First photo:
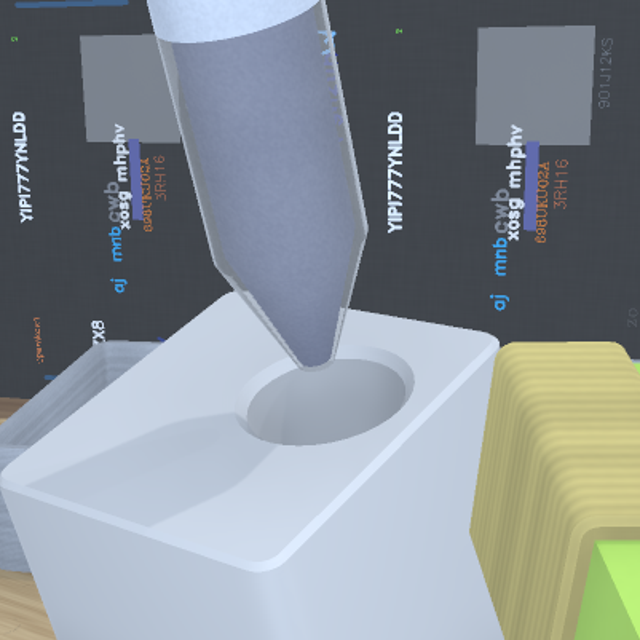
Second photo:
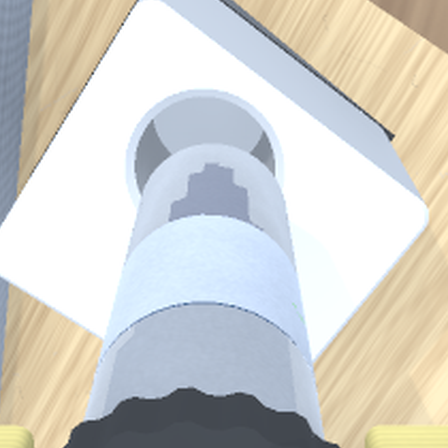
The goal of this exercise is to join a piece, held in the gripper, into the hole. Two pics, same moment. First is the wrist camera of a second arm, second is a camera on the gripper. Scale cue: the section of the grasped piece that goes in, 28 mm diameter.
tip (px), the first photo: (316, 361)
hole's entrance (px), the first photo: (323, 392)
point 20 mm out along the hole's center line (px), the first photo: (303, 302)
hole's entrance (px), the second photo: (205, 172)
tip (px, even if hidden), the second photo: (214, 182)
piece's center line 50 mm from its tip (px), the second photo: (211, 265)
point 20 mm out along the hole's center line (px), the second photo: (203, 199)
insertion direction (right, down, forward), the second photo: [-0.02, -0.52, 0.85]
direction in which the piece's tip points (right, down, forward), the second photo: [-0.02, -0.52, 0.85]
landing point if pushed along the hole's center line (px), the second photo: (215, 171)
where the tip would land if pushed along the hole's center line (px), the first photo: (324, 398)
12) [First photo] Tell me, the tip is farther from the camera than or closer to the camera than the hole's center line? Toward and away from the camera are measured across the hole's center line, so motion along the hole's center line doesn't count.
closer
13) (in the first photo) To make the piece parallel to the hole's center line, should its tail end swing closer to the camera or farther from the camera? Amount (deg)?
0°
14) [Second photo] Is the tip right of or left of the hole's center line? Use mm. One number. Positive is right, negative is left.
+2.2
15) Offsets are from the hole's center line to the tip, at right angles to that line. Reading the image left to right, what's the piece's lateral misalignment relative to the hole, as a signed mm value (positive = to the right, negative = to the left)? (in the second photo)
+2.2 mm
